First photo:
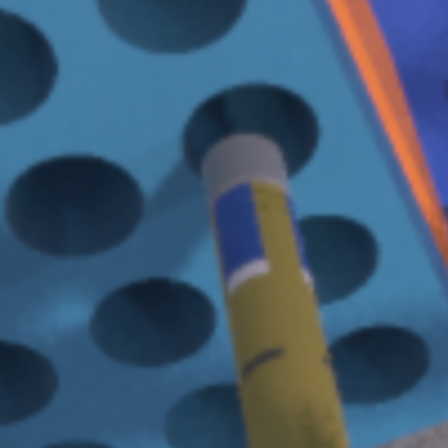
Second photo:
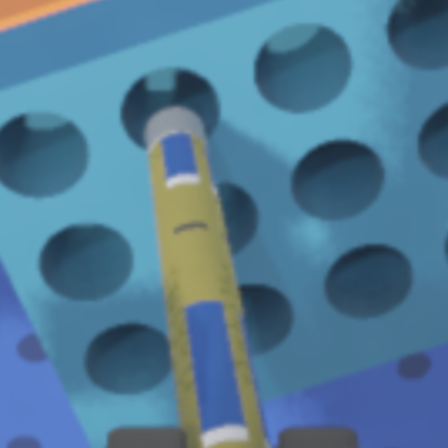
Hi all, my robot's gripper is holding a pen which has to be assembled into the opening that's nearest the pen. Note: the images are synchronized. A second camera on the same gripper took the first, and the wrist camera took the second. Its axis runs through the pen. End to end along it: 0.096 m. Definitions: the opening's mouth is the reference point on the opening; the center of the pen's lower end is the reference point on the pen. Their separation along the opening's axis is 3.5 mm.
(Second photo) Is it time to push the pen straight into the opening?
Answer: Yes. It's lined up and straight, so slide it straight in.

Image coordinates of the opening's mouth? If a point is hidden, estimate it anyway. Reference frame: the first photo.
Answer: (251, 138)

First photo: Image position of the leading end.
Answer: (241, 160)

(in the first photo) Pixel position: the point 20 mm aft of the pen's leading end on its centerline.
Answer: (264, 275)

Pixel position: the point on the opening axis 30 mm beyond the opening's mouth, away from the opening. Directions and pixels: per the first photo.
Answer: (286, 313)

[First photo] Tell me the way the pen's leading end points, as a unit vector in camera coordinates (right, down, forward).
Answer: [-0.20, -0.66, 0.72]

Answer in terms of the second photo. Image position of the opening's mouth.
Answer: (170, 112)

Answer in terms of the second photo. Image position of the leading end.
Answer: (174, 130)

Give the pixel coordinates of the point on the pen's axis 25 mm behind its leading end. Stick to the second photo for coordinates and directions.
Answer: (187, 212)

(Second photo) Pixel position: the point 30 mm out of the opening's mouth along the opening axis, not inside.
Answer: (186, 209)

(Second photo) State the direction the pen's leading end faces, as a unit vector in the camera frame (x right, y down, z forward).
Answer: [-0.12, -0.42, 0.90]

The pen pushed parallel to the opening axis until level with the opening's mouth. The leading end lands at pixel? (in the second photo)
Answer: (172, 120)

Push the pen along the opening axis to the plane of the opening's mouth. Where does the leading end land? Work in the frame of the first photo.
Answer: (238, 142)

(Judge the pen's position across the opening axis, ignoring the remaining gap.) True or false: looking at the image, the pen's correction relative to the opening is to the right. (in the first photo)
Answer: True

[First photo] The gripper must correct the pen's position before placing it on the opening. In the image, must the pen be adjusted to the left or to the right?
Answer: To the right
